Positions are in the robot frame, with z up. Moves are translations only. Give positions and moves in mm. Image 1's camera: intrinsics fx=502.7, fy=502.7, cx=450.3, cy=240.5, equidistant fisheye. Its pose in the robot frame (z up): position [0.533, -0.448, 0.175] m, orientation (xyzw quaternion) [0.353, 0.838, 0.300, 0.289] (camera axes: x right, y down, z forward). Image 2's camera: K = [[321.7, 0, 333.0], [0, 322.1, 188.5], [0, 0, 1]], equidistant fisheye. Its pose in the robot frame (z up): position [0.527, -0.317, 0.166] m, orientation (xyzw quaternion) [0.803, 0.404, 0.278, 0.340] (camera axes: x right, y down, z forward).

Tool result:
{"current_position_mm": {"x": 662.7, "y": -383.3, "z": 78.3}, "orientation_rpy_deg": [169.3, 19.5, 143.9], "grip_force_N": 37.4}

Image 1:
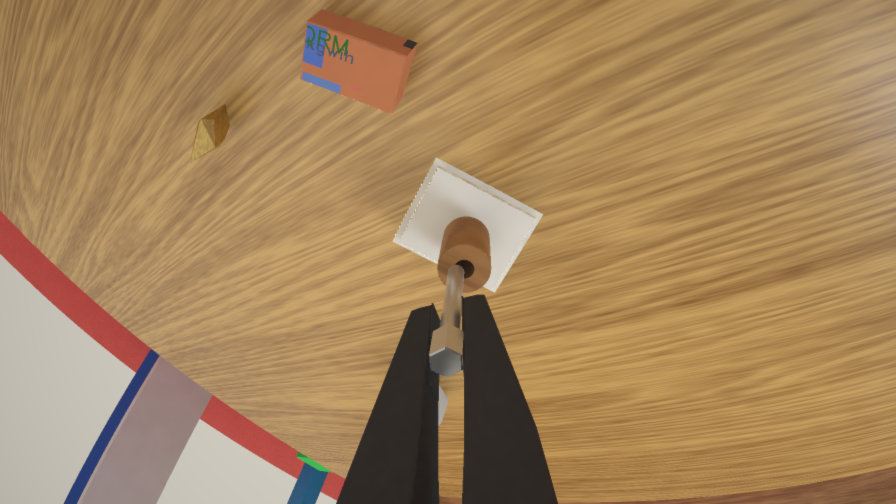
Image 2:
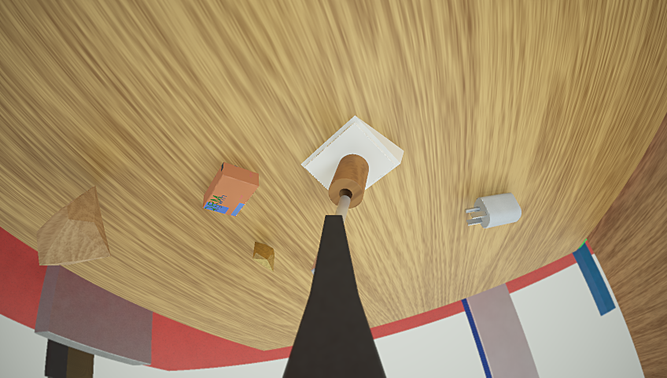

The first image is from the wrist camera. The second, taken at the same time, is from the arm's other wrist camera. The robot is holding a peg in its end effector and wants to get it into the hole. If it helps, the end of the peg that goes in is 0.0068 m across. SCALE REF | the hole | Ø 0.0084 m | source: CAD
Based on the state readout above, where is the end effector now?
{"x": 662.7, "y": -383.3, "z": 78.3}

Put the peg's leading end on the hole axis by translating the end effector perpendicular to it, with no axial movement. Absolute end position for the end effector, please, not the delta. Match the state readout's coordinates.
{"x": 660.1, "y": -381.4, "z": 77.2}
